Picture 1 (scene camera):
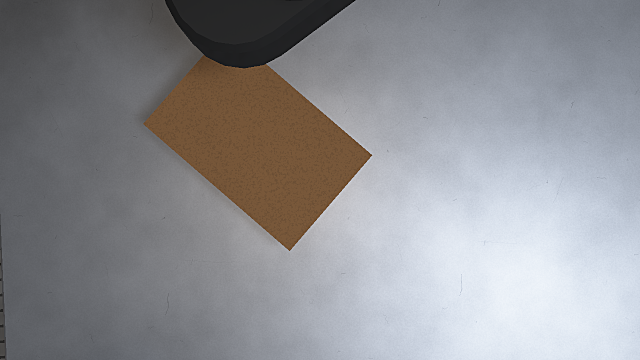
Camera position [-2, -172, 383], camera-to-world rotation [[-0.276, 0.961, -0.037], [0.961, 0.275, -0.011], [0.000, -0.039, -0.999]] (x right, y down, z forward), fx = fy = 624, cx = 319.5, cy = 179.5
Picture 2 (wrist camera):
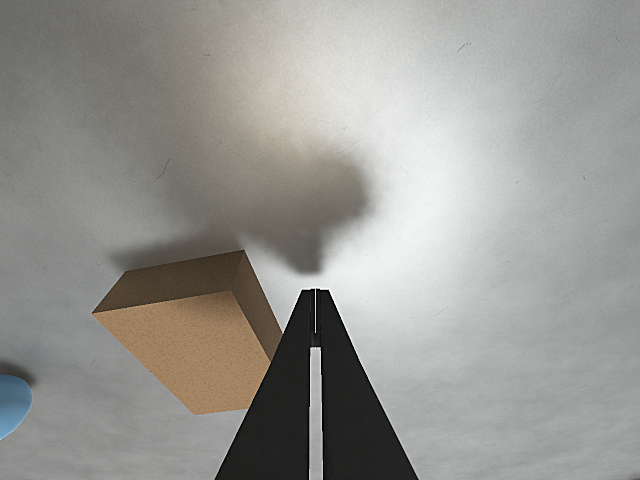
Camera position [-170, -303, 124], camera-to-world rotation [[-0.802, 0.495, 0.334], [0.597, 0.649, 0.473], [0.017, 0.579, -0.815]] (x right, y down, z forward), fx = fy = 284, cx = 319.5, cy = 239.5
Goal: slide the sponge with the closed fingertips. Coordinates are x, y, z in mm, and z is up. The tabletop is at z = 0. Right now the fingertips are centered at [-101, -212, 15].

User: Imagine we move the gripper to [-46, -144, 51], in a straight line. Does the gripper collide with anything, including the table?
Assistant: No
